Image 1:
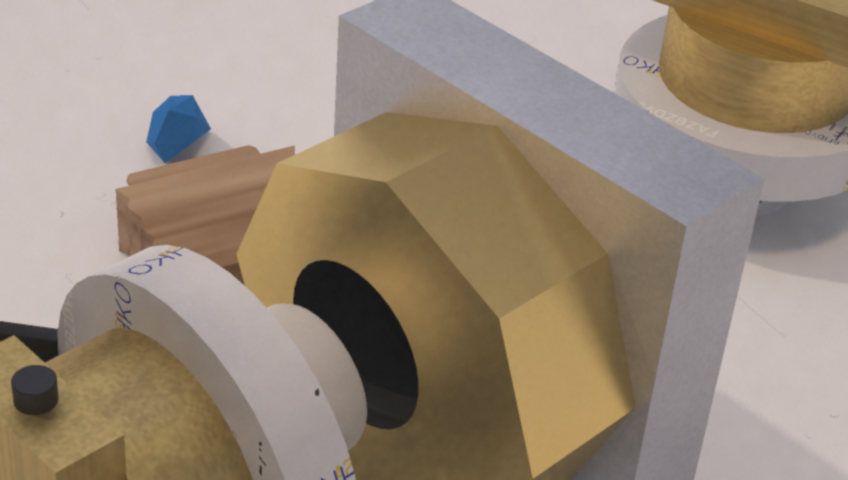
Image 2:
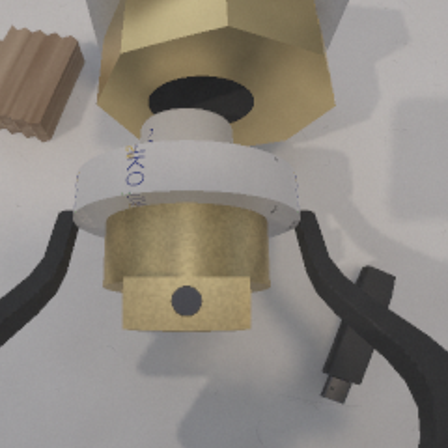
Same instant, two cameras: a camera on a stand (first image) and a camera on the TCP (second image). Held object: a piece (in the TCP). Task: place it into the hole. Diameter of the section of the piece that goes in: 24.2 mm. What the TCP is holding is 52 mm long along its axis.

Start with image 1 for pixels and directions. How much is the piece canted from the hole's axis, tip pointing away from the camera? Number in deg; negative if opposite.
0
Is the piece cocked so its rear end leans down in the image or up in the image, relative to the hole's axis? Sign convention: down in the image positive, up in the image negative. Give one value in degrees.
0
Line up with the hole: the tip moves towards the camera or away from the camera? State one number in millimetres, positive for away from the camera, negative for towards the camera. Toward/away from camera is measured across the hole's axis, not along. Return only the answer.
-7
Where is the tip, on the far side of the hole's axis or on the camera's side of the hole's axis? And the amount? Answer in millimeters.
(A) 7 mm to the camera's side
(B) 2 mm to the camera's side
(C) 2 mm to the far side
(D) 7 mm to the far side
D
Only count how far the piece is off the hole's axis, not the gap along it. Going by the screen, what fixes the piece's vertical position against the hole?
Bring it higher
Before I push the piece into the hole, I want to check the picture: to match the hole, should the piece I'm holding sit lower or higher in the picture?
higher
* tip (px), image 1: [314, 374]
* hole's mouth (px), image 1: [353, 345]
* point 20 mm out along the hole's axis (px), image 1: [247, 406]
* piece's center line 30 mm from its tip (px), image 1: [149, 469]
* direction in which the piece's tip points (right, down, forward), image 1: [0.72, -0.39, 0.58]
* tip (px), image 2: [186, 129]
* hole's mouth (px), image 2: [201, 104]
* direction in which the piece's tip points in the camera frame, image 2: [0.00, -0.93, 0.36]
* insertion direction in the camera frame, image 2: [0.00, -0.93, 0.36]
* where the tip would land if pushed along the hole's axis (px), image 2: [186, 115]
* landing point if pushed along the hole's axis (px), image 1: [335, 362]
